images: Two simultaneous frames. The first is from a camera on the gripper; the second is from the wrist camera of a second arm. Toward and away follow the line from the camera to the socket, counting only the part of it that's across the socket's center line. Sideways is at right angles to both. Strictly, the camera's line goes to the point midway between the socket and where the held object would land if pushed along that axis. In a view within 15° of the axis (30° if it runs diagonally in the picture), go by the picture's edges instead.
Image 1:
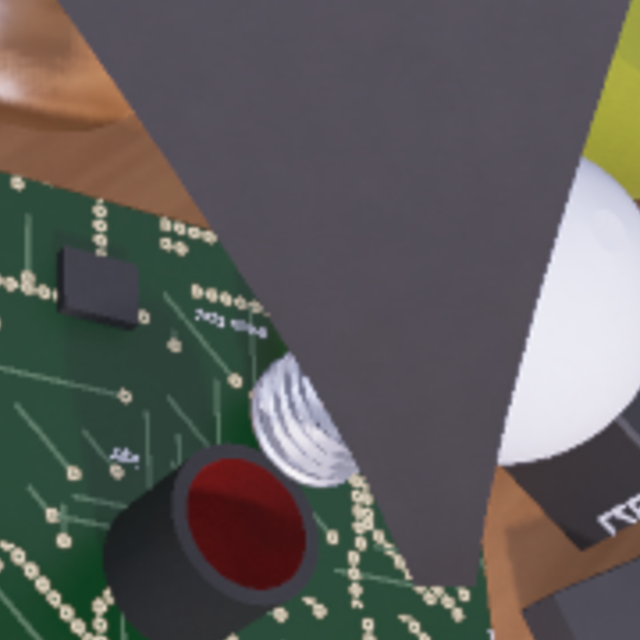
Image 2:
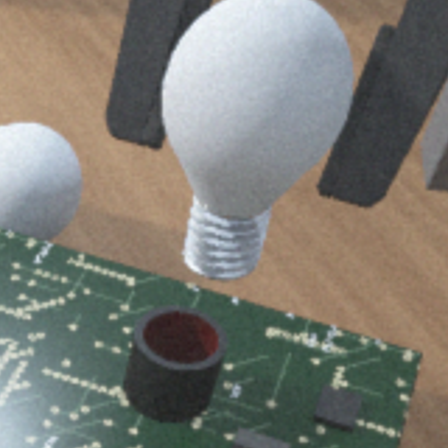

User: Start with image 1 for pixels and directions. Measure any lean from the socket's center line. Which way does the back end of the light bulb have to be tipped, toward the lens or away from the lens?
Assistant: Away from the lens
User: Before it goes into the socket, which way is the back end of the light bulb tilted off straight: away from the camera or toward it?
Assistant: The back end is tilted 2° toward the camera.
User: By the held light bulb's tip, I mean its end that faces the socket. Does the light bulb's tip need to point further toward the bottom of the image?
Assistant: Yes
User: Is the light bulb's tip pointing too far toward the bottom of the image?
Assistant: No
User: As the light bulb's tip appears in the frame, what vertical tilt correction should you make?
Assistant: Tip tilted down
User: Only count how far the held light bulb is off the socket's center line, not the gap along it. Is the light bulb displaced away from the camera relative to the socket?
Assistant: No
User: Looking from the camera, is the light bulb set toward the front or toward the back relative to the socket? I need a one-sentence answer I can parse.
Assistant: It is set toward the front.
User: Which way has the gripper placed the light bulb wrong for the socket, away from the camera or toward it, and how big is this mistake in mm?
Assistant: Toward the camera, 0.9 mm.
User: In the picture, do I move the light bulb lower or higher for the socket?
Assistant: Move it lower in the picture.
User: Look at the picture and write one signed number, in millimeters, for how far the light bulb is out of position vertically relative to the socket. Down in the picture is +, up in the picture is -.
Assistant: -4.1 mm
